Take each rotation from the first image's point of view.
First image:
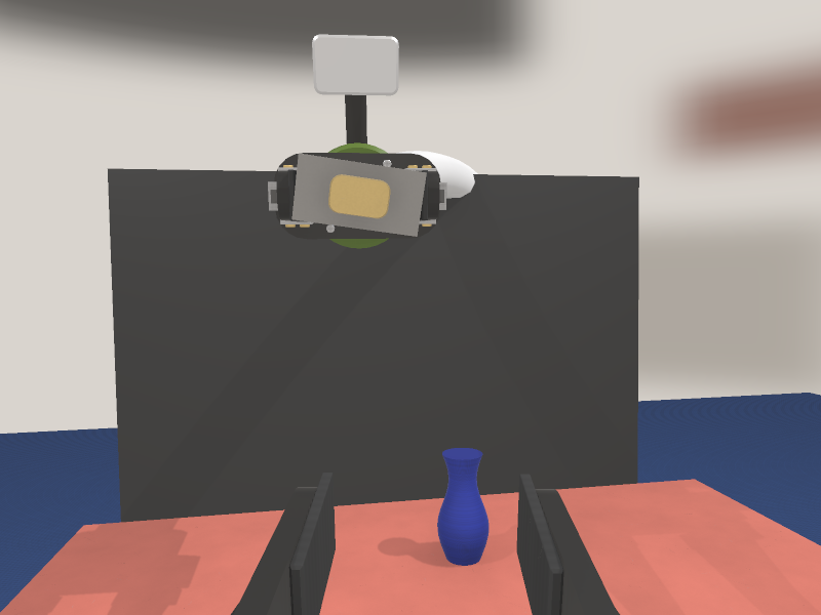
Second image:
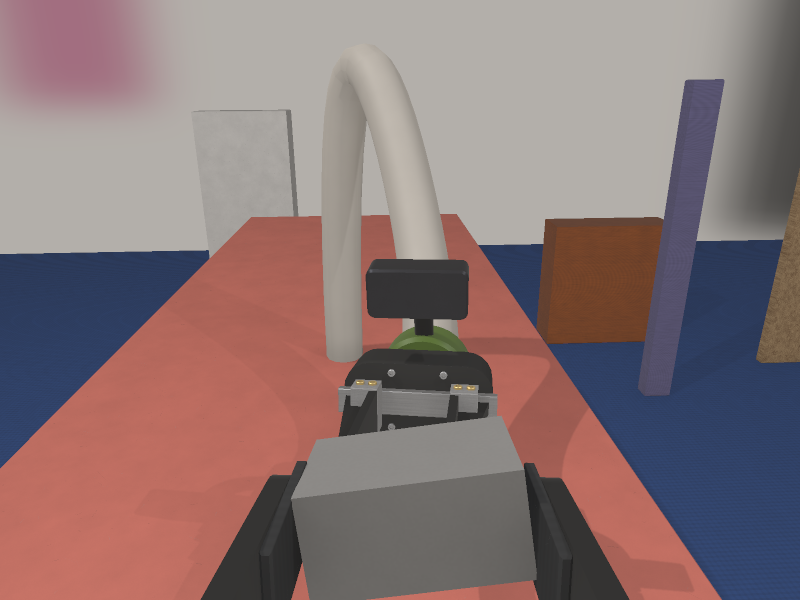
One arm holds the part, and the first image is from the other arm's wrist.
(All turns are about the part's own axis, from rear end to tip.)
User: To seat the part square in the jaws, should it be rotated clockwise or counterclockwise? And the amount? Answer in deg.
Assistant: counterclockwise, 8°
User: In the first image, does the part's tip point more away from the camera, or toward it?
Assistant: toward
